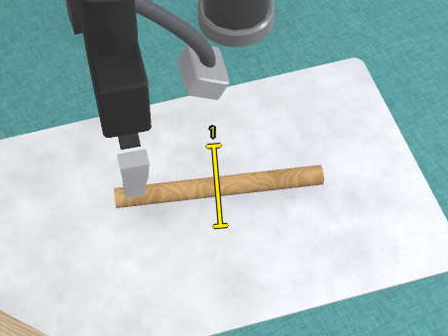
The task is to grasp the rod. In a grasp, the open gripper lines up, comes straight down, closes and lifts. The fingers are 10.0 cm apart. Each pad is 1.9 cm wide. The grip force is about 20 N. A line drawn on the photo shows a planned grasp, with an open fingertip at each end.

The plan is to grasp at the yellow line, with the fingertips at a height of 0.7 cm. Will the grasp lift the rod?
Yes.
